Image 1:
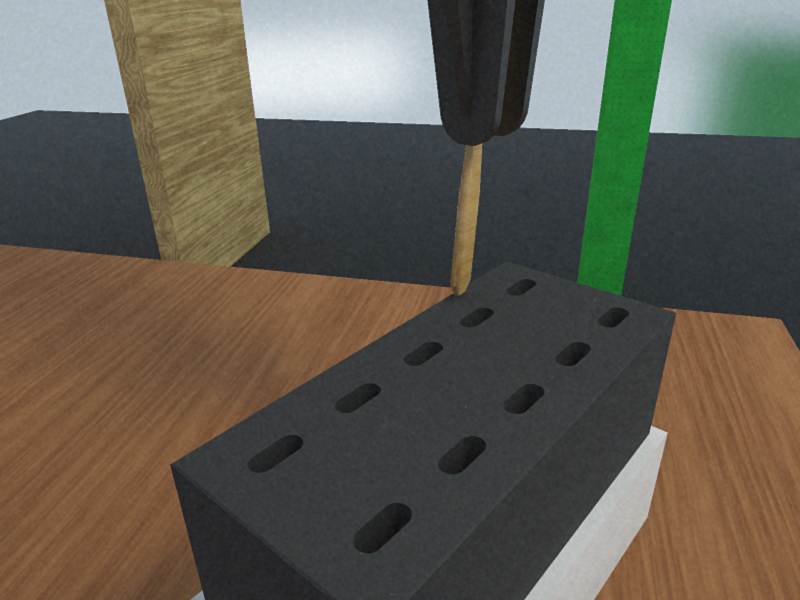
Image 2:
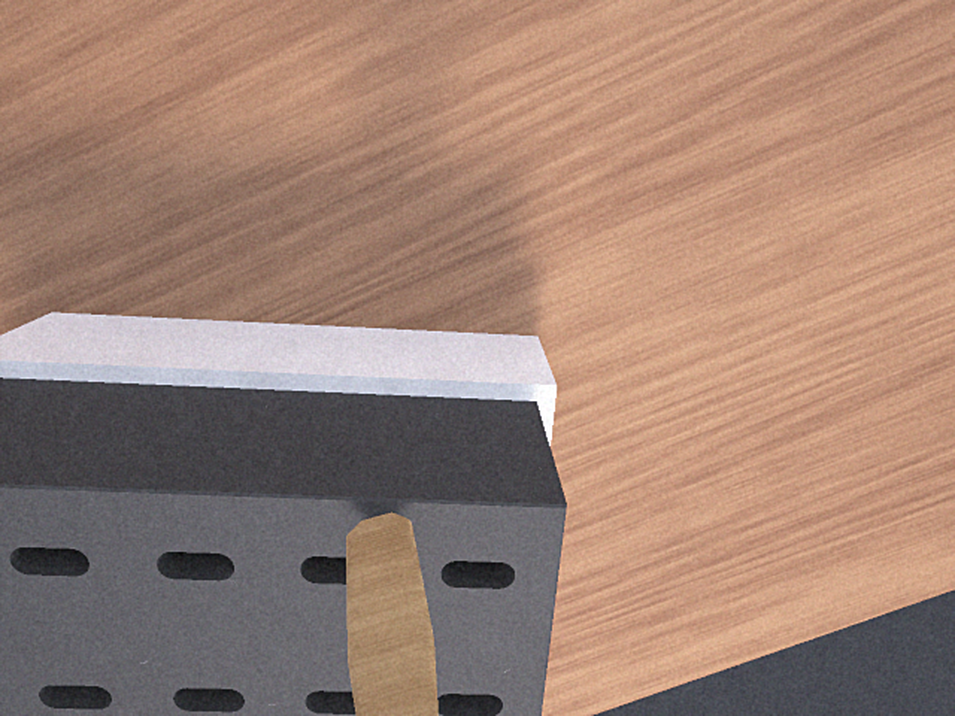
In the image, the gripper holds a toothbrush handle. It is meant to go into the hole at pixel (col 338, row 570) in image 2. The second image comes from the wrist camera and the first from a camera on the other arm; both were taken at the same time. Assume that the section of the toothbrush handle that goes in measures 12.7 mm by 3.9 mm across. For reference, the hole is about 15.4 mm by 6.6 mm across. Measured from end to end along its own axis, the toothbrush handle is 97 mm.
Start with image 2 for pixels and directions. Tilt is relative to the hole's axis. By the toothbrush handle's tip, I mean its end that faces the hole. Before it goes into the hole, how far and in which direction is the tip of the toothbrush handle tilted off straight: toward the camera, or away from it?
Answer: 4.1° away from the camera
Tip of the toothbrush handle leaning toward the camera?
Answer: No
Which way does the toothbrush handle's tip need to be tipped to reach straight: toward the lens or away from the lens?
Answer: Toward the lens, by 4.1°.
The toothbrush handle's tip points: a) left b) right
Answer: a
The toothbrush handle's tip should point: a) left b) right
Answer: b
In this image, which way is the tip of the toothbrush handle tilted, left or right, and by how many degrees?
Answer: Left, 9.1 degrees
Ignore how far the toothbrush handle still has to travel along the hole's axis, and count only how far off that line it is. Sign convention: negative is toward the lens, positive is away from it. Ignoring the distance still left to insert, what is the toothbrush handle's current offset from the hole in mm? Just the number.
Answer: -14.6
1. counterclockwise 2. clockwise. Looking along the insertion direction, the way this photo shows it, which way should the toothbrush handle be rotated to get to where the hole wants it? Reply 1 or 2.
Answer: 2
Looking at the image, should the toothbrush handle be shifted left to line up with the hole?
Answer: Yes
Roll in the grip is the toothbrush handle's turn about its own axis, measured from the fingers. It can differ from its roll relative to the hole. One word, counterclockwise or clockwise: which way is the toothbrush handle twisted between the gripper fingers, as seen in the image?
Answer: counterclockwise
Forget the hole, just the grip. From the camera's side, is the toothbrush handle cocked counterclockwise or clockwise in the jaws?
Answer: counterclockwise
